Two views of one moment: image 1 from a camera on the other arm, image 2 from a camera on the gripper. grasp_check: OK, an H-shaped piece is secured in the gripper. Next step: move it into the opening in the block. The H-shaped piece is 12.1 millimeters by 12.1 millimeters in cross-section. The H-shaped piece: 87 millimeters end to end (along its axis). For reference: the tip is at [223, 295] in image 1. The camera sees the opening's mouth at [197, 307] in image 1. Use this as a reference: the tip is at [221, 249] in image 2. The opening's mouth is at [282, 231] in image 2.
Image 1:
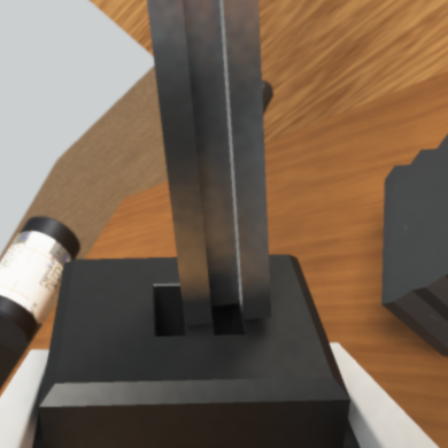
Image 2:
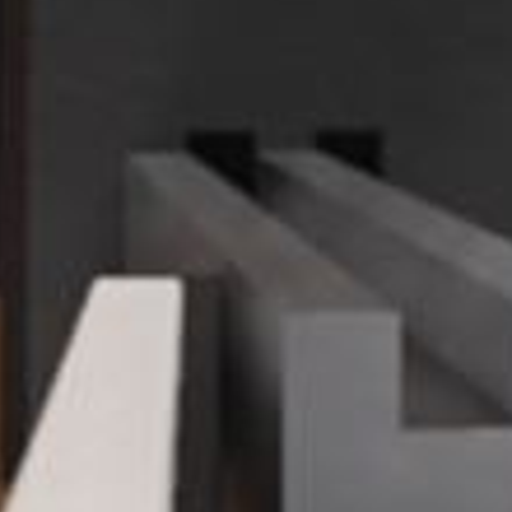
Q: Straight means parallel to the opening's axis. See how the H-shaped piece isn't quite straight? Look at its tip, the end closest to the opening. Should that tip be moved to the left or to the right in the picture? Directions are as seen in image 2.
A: Right
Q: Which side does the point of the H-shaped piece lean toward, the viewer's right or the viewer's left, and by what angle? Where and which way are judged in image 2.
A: The viewer's left, 6°
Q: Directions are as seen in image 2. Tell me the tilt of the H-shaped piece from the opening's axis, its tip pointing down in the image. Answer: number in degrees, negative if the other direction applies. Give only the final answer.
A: +1
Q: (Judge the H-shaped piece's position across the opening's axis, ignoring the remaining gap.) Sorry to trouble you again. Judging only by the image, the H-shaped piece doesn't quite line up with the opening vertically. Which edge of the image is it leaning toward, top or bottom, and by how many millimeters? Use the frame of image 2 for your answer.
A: Bottom, 1.0 mm
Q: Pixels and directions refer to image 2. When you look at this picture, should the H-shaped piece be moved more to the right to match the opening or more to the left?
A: right
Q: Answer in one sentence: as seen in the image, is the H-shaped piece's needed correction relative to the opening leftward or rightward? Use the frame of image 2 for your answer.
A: Its needed correction is rightward.
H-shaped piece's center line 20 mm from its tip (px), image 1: [213, 175]
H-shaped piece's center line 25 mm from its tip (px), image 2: [263, 292]
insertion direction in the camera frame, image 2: [-0.03, 0.08, 1.00]
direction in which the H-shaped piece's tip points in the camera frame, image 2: [-0.13, 0.10, 0.99]
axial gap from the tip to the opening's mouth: 1.4 mm
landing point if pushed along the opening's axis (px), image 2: [221, 247]
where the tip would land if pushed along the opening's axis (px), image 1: [222, 303]
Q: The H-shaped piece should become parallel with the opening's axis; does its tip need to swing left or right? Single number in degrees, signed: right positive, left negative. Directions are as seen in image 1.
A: -6
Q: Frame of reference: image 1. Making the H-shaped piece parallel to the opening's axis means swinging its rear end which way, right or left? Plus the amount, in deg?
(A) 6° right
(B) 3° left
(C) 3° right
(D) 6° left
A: A
